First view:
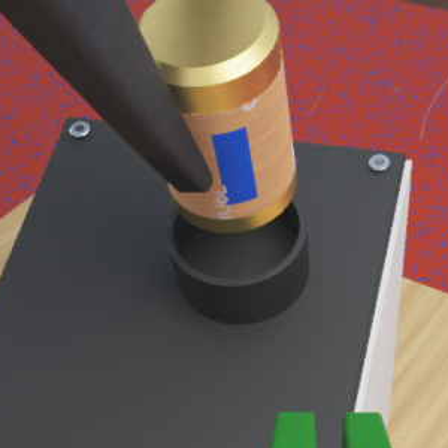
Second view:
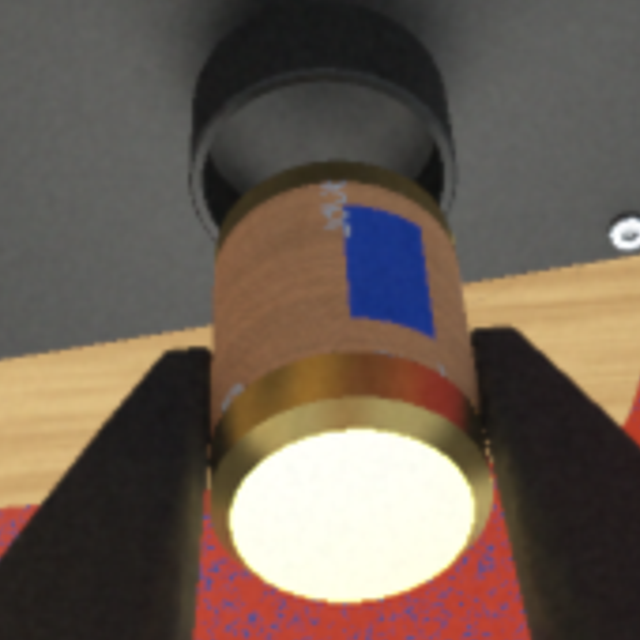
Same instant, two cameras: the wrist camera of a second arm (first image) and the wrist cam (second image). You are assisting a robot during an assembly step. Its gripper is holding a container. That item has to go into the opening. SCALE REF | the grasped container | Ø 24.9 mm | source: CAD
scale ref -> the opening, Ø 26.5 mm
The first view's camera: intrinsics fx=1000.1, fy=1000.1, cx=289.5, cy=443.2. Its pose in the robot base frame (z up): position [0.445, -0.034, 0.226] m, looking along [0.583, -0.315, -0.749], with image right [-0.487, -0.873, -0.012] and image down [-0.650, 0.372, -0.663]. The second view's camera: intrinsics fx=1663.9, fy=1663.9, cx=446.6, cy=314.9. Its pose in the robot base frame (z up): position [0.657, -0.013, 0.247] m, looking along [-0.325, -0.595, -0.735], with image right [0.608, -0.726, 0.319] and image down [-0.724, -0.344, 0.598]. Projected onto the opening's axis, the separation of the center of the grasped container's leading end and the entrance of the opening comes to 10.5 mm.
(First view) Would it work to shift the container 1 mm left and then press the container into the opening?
Yes. It's already straight, so go ahead.
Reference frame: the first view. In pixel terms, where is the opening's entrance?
(236, 227)
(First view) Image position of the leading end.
(235, 191)
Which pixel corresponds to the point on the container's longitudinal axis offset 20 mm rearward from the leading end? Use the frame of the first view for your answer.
(219, 113)
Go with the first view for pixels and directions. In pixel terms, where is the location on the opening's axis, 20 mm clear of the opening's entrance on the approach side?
(224, 158)
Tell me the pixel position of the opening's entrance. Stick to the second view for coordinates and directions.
(324, 184)
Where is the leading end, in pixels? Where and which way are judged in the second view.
(334, 248)
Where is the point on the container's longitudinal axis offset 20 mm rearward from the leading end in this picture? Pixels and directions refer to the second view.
(343, 374)
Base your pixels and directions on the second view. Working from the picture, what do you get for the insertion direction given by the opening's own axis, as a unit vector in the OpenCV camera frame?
[-0.09, -0.66, 0.75]
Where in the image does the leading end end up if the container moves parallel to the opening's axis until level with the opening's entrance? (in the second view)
(331, 189)
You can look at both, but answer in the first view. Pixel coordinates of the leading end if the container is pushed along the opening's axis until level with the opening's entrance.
(240, 225)
